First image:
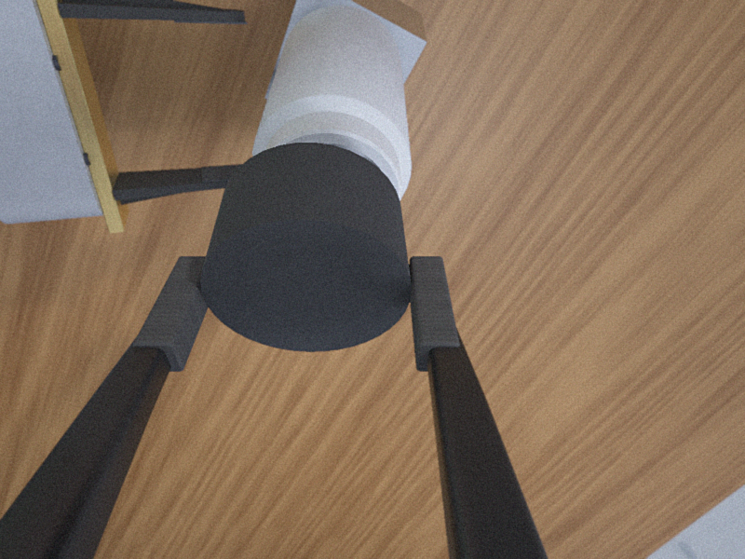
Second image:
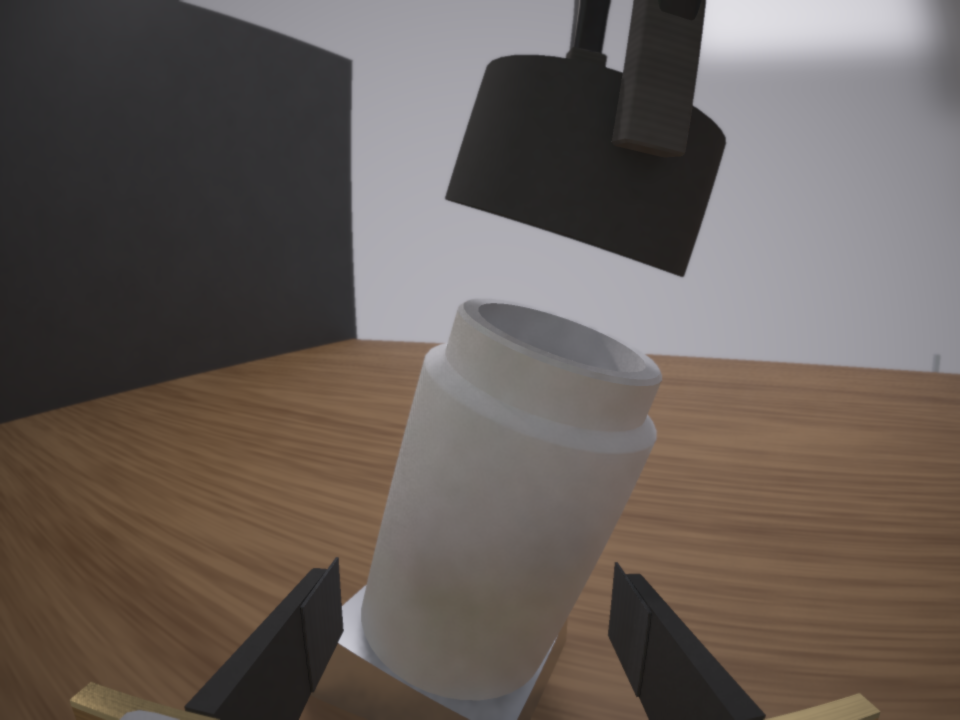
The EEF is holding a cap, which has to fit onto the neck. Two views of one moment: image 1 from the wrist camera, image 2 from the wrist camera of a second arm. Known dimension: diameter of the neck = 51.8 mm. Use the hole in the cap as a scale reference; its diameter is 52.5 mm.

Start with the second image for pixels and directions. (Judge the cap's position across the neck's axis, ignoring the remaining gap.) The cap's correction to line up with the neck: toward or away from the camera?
Away
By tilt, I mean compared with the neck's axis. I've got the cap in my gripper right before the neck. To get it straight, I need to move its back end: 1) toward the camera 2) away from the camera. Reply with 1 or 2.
1
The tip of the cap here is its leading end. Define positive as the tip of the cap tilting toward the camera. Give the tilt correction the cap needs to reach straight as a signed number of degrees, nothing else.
-2
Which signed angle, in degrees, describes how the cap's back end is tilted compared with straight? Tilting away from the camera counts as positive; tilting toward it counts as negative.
+2°
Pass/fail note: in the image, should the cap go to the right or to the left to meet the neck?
To the right
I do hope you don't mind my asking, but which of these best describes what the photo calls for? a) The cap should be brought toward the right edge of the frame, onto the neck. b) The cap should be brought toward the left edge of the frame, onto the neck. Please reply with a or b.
a
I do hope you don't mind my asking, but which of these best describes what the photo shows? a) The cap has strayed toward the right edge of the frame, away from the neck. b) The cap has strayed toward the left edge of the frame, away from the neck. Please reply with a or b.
b
